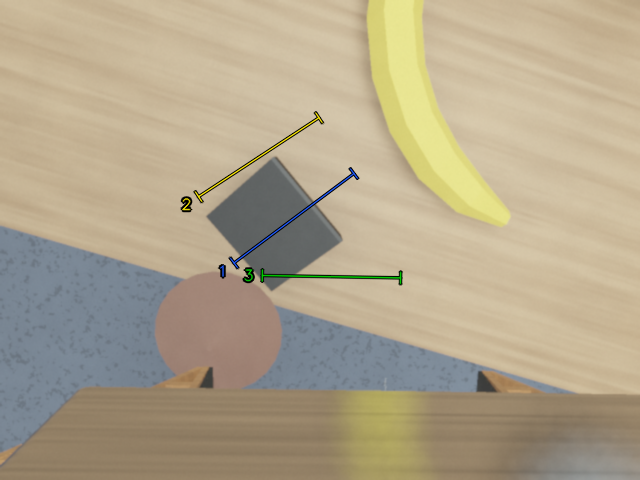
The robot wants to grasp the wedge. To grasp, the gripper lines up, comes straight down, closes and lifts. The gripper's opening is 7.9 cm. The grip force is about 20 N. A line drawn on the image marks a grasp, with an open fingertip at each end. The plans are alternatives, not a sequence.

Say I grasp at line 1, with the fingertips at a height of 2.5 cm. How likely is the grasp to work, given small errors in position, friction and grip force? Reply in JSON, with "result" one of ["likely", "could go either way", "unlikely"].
{"result": "unlikely"}

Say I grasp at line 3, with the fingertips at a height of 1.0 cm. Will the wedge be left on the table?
Yes.
